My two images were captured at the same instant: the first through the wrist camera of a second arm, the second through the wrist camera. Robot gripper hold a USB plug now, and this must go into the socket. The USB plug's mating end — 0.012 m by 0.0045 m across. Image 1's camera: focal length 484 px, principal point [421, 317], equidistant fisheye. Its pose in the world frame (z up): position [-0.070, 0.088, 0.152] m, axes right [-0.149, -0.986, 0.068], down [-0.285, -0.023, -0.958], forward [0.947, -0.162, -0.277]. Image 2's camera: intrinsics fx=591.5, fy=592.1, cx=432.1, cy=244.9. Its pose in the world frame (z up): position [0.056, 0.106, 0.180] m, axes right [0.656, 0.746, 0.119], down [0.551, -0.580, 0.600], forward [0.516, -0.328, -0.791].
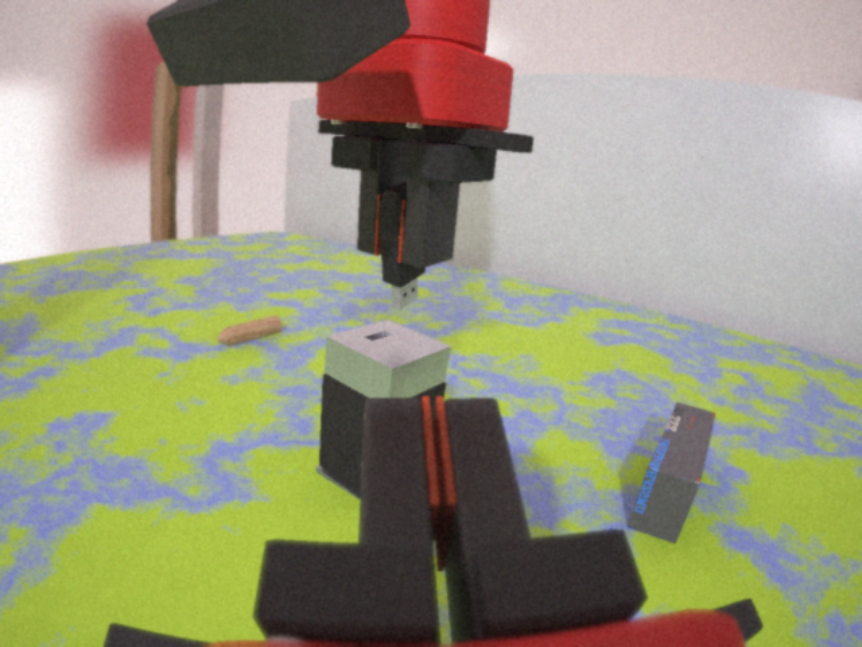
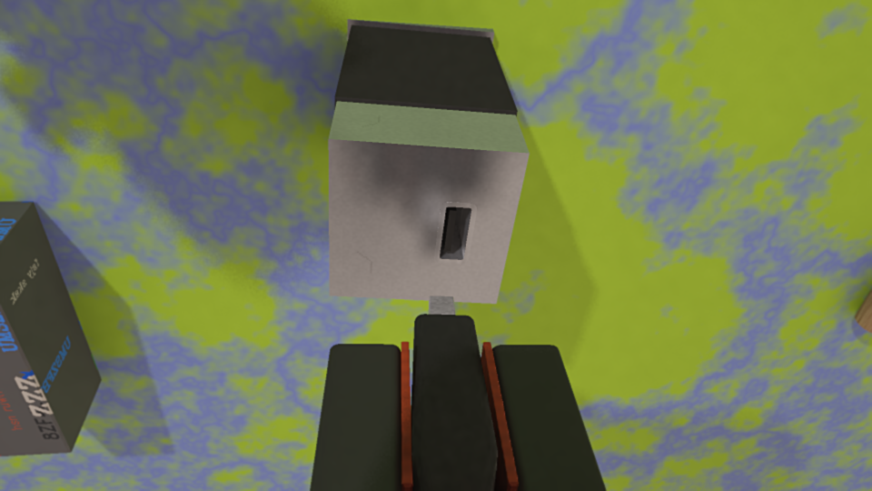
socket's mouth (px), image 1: [378, 335]
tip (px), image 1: [405, 302]
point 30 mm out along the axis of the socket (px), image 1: [386, 264]
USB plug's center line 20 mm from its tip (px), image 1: [403, 259]
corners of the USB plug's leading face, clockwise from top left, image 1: [391, 307], [409, 295], [418, 298], [400, 310]
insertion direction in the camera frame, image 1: [-0.13, 0.94, 0.32]
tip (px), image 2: [439, 324]
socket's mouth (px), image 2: [455, 234]
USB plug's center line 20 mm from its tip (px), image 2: [443, 386]
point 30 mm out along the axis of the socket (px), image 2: [469, 348]
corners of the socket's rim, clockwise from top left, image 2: [446, 206], [472, 207], [463, 259], [439, 258]
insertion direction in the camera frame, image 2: [-0.04, -0.60, 0.80]
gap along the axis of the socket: 13 mm
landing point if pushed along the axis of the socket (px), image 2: [436, 279]
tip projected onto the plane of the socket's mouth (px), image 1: [401, 332]
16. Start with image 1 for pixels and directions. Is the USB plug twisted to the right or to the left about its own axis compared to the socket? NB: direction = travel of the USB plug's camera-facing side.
right
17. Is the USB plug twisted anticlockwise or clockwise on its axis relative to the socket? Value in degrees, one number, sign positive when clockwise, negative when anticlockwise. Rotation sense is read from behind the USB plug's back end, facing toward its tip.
-3
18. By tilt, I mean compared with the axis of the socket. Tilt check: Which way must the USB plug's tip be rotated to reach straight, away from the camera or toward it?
The tip must be rotated 14° toward the camera.
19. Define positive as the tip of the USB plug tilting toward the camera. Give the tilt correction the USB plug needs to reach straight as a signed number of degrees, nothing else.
14
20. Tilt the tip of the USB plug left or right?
Left
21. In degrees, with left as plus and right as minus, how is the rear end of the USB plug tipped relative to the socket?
+8°
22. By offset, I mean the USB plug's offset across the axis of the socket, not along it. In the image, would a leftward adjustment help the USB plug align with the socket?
Yes
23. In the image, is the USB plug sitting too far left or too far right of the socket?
Right
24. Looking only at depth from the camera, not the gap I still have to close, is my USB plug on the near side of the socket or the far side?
It's on the far side.
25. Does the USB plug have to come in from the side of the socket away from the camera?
Yes
